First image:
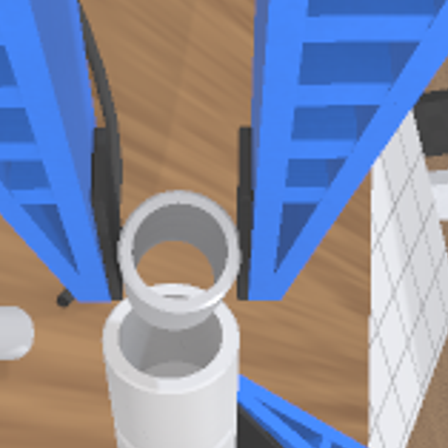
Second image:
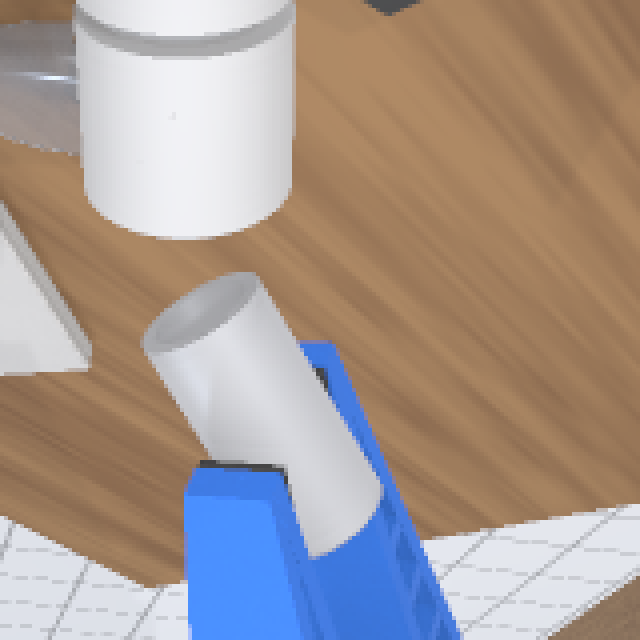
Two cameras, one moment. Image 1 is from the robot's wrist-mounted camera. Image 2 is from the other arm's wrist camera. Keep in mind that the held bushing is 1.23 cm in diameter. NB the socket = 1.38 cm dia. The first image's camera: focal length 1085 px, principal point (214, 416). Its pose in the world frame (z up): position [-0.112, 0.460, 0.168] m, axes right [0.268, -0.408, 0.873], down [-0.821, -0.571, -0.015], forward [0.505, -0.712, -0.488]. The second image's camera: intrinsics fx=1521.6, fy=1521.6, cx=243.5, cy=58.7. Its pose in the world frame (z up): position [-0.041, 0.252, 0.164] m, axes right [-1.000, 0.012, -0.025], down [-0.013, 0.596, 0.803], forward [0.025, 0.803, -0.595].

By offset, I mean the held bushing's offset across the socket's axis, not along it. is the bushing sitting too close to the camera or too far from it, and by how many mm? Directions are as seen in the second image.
too close to the camera, 1 mm

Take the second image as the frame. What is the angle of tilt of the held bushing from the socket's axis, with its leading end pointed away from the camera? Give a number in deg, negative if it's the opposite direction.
15

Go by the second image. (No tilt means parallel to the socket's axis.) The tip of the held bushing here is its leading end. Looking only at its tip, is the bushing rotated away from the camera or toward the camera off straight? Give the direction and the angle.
Away from the camera, 15°

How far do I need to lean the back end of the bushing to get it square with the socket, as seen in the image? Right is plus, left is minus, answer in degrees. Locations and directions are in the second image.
-29°

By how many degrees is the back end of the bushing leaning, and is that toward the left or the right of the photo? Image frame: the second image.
29°, toward the right.

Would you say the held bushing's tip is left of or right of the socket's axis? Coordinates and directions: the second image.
Right

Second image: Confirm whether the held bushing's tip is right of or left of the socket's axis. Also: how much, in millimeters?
Right, 1 mm
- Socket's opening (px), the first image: (170, 335)
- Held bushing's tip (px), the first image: (174, 279)
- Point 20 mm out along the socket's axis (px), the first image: (164, 235)
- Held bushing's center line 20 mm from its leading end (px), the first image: (178, 256)
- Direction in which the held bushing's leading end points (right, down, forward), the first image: [-0.06, -0.01, 1.00]
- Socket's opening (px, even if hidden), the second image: (188, 182)
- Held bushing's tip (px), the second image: (200, 311)
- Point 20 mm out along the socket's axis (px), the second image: (192, 360)
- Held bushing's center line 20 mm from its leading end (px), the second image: (305, 483)
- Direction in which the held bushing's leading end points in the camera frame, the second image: [-0.49, -0.85, -0.21]
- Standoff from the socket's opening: 13 mm
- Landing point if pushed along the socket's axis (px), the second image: (197, 189)
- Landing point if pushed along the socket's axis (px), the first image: (177, 342)
